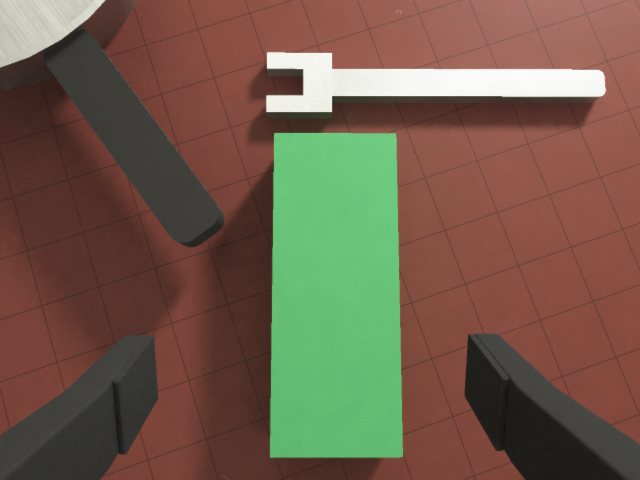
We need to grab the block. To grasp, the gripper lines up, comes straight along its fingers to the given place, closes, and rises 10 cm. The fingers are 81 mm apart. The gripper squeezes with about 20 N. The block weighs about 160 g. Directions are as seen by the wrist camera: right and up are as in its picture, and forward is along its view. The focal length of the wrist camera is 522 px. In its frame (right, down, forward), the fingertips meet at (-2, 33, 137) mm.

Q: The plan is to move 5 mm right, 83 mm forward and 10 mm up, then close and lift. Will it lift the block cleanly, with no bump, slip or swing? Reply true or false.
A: true
